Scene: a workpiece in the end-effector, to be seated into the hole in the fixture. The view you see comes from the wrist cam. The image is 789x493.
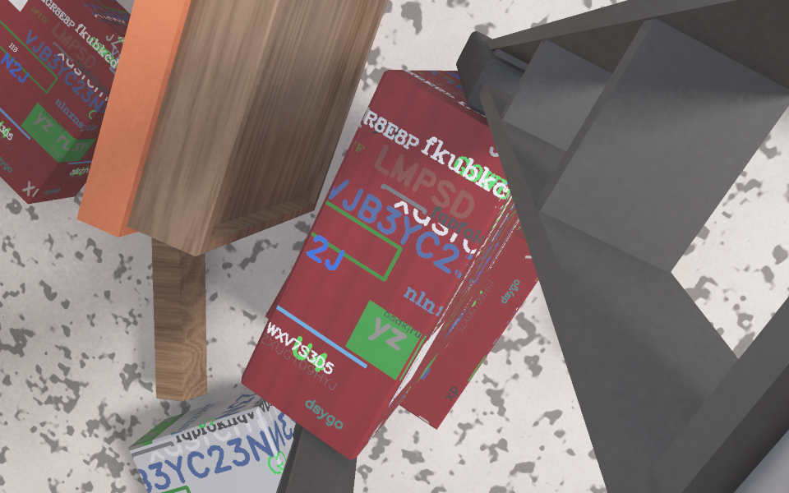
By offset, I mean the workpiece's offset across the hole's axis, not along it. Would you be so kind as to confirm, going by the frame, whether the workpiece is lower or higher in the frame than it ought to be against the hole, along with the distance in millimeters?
Lower, 17.4 mm
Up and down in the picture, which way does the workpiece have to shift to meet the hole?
Up
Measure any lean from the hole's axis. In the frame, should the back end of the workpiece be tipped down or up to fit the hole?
up
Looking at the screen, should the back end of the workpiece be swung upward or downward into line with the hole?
upward
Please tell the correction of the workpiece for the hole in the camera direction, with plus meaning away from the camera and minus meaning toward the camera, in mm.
+13.1 mm
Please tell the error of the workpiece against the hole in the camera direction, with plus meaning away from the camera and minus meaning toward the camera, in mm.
-13.1 mm
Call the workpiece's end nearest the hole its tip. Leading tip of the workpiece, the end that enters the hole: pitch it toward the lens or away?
Toward the lens
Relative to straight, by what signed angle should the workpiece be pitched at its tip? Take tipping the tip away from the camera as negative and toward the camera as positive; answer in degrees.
+4.9°
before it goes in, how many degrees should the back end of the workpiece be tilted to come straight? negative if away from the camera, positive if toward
-4.9°
